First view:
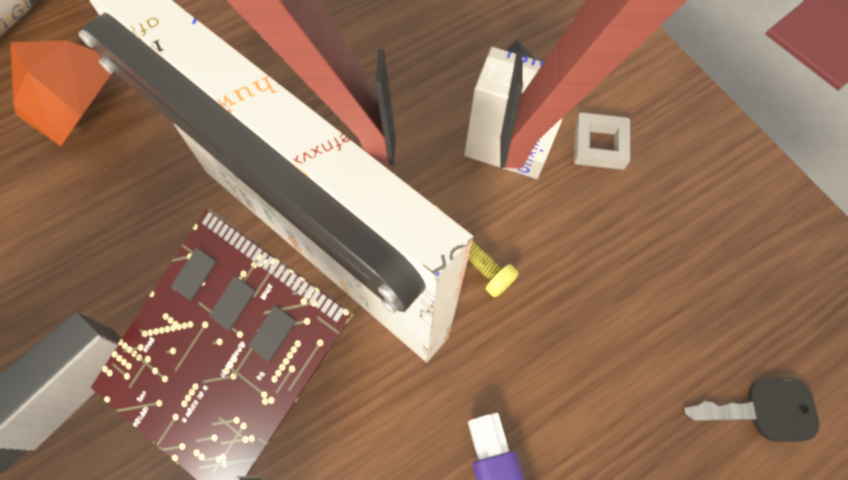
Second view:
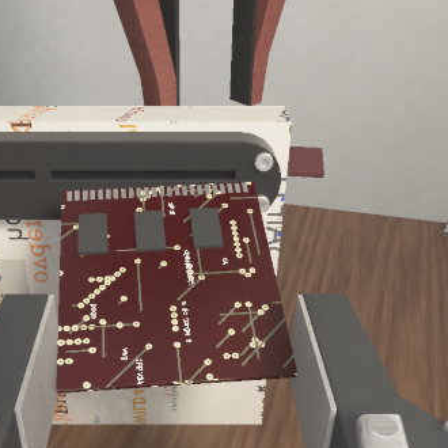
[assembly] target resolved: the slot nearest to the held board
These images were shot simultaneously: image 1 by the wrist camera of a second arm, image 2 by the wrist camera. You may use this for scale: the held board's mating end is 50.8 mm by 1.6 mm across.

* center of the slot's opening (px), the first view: (298, 218)
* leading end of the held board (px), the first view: (277, 259)
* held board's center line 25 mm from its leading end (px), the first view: (226, 337)
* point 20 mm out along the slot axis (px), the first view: (245, 270)
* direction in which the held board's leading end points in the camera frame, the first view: [0.55, -0.83, -0.03]
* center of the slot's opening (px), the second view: (142, 175)
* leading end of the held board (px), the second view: (158, 188)
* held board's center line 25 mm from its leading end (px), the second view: (166, 259)
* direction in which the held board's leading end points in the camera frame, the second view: [-0.09, -0.80, 0.59]
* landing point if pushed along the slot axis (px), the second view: (159, 170)
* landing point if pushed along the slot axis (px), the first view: (310, 227)
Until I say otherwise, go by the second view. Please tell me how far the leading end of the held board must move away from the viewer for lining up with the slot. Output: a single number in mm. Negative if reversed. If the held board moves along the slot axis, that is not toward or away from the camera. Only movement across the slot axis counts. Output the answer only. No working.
2.0
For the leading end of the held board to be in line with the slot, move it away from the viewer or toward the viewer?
away
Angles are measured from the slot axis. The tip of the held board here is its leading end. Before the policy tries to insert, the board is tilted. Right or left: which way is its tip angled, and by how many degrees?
Left, 7 degrees
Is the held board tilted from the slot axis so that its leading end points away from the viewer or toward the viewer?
toward
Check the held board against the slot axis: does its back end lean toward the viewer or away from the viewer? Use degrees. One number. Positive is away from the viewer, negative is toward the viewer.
19
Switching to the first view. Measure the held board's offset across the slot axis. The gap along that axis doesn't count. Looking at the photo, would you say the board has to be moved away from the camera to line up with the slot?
Yes
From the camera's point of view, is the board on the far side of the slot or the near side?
The near side
